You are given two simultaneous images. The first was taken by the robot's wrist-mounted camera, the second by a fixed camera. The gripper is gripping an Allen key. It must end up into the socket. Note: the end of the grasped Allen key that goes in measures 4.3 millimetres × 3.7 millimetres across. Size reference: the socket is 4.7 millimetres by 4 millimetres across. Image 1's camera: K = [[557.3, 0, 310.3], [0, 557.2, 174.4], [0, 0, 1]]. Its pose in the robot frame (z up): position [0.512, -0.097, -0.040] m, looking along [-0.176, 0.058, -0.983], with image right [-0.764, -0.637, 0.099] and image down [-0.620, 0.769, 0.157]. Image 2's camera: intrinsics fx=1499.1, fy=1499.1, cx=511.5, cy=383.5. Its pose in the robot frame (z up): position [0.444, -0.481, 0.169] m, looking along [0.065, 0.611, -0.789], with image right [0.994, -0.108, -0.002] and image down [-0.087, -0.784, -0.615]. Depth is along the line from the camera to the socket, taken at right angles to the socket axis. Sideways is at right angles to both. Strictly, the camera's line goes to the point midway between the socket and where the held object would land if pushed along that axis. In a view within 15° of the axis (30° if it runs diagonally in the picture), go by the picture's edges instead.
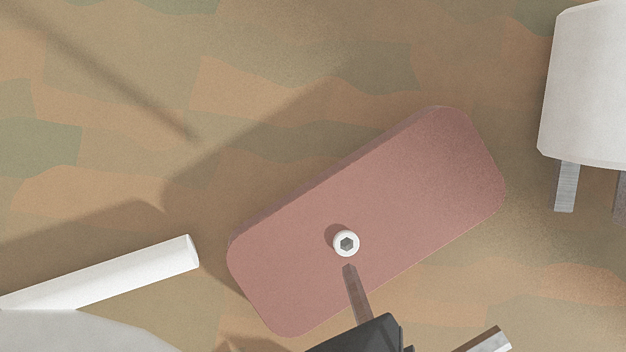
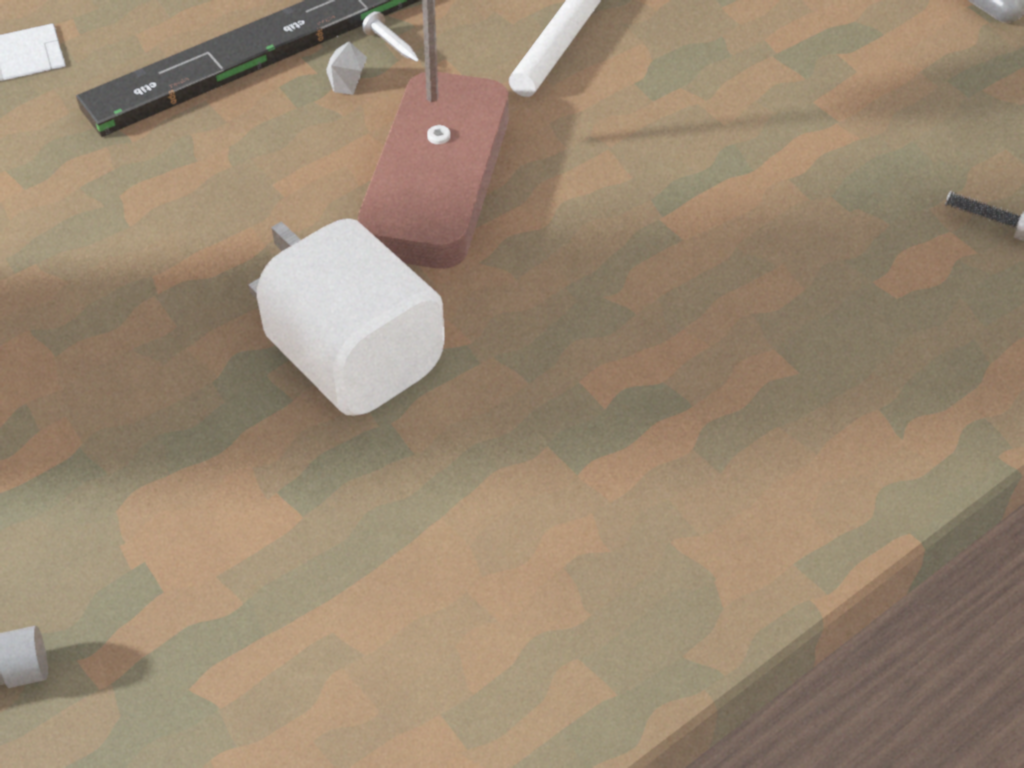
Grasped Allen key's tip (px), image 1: (348, 270)
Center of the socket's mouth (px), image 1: (346, 244)
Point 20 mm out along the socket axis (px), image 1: (359, 265)
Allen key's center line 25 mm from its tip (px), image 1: (361, 307)
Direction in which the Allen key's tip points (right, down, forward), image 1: [-0.05, -0.19, 0.98]
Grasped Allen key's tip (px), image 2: (432, 99)
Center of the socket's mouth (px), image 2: (438, 132)
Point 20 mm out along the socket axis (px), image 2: (436, 89)
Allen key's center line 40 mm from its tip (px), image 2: (428, 3)
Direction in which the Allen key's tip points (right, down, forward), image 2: [-0.01, 0.66, 0.75]
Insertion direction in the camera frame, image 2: [0.00, 0.61, 0.79]
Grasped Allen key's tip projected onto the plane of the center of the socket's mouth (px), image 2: (434, 125)
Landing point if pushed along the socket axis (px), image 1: (341, 257)
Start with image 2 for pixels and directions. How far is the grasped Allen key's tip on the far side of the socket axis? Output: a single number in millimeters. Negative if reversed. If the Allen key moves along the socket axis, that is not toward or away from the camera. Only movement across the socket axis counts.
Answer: 3.9
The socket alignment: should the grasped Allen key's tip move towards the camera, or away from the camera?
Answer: Towards
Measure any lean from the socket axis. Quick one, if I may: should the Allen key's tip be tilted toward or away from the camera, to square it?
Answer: Away
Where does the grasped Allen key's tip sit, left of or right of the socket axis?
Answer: Left
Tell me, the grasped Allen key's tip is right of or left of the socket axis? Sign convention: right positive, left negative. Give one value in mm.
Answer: -1.5
